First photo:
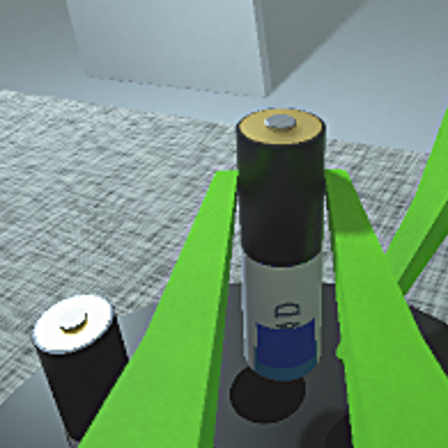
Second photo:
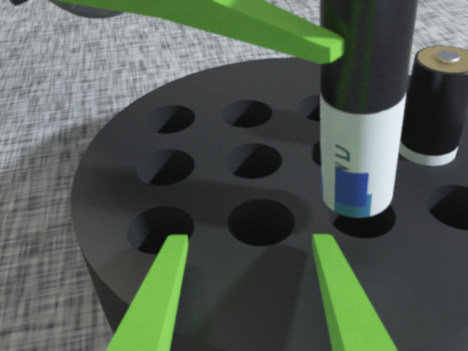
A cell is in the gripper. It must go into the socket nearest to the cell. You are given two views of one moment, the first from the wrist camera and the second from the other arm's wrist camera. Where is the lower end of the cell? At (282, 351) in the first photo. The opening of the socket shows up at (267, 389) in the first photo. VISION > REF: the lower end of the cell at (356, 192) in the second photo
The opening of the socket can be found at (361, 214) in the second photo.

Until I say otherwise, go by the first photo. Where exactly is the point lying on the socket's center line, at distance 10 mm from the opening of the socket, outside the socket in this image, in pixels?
(263, 364)
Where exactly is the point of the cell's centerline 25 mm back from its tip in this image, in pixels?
(281, 279)
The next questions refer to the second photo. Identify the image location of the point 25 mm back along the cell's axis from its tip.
(360, 127)
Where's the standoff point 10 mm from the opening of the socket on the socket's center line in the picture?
(364, 191)
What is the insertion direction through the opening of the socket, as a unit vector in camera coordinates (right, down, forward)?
[0.05, 0.76, 0.65]
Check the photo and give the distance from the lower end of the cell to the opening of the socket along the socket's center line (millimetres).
13.5
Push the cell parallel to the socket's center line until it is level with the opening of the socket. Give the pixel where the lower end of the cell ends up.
(351, 223)
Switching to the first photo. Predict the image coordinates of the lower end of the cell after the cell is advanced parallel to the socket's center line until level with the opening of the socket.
(287, 386)
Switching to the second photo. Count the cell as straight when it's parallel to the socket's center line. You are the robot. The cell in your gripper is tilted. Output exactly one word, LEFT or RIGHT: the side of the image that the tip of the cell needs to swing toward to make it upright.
LEFT
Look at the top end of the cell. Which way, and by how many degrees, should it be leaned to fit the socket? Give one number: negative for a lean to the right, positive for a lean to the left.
-3°
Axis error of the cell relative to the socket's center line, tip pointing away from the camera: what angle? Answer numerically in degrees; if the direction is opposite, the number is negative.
5
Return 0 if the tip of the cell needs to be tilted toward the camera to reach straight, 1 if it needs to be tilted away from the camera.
0
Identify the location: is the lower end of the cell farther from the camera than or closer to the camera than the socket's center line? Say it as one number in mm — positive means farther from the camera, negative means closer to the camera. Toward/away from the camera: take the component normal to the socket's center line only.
-5.3
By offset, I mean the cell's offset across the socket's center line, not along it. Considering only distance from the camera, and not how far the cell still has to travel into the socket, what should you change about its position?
Move it farther from the camera
